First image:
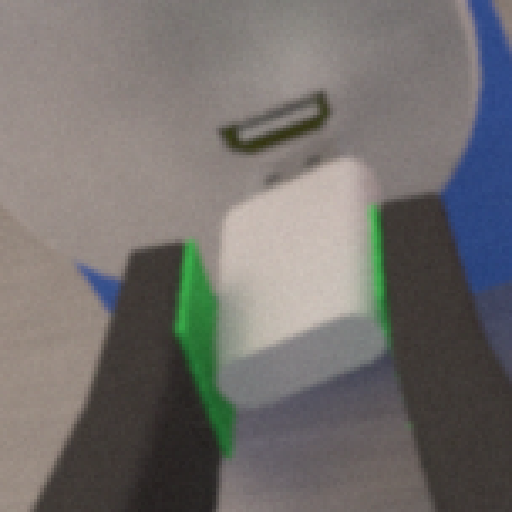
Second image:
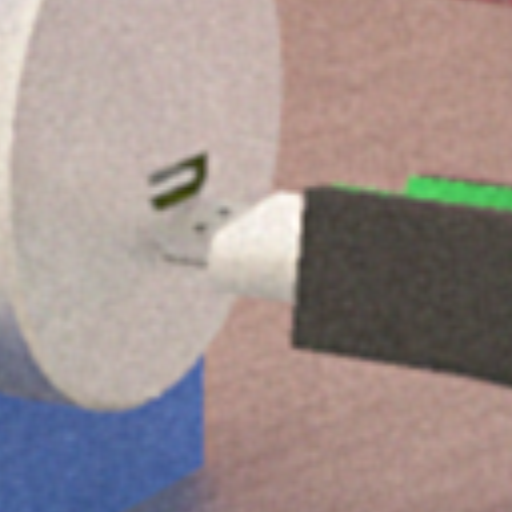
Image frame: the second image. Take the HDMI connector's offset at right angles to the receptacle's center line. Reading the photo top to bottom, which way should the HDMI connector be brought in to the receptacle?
Toward the top
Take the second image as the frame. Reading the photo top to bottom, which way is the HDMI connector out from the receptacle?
Toward the bottom
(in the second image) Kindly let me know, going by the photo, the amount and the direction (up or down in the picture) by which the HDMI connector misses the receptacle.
Down, 6.0 mm
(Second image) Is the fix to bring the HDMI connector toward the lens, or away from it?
Toward the lens, 2.2 mm.
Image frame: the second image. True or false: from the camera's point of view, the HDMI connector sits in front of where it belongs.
False
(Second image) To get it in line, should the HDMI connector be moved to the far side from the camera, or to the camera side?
To the camera side, 2.2 mm.
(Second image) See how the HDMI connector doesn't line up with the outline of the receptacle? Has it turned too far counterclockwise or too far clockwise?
counterclockwise
